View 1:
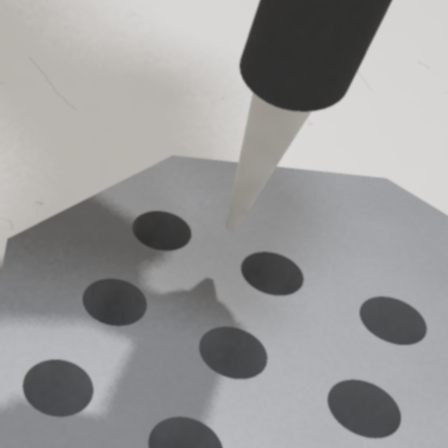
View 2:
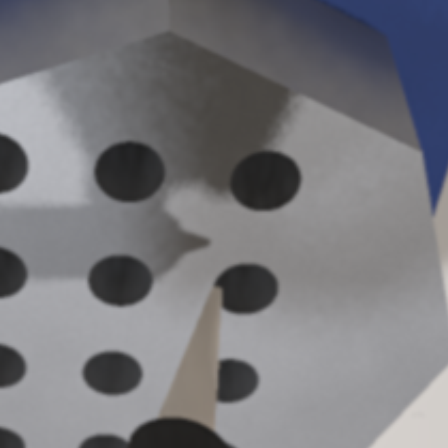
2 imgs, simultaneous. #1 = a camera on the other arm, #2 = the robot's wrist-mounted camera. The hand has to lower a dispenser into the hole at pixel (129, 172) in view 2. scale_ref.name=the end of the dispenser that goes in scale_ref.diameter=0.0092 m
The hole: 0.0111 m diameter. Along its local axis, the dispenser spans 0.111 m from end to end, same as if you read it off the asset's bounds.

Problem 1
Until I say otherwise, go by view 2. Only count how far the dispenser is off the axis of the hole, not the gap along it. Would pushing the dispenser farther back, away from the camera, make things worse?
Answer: Yes
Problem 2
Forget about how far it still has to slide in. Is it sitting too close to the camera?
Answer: No
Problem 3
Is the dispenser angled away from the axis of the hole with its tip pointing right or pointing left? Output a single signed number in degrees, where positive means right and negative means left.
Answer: 10
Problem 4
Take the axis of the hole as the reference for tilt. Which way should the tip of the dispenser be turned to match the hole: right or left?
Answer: Left
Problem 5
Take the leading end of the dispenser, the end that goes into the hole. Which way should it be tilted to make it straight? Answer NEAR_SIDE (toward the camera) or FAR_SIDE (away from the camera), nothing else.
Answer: FAR_SIDE
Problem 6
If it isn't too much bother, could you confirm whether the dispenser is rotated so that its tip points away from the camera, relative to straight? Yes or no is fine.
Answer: No
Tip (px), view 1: [230, 227]
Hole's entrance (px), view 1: [114, 301]
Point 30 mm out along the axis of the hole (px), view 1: [142, 162]
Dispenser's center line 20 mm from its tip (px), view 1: [264, 144]
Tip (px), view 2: [216, 291]
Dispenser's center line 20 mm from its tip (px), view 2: [195, 381]
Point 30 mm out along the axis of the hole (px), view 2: [125, 292]
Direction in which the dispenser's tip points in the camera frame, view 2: [0.22, -0.74, 0.64]
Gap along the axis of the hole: 12 mm
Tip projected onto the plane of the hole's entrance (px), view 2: [213, 245]
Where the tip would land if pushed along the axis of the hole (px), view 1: [214, 277]
